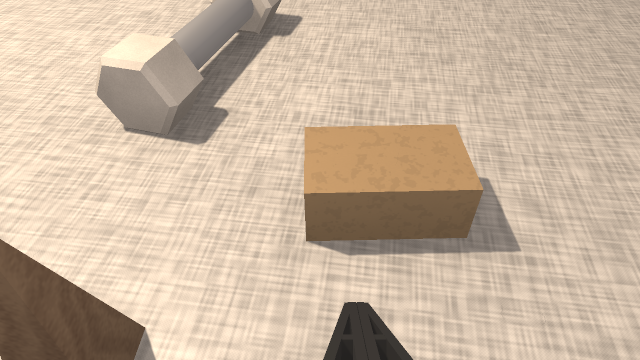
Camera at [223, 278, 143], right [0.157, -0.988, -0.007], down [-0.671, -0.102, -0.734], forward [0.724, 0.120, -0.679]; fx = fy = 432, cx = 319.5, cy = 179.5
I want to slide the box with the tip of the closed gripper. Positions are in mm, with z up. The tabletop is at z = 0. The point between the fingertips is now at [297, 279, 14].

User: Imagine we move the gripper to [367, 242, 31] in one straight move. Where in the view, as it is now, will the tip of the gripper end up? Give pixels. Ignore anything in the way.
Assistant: [464, 151]

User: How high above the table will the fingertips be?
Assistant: 31 mm

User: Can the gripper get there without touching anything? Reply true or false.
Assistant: false

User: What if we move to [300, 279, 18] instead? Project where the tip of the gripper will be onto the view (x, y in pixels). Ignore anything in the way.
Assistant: [357, 301]
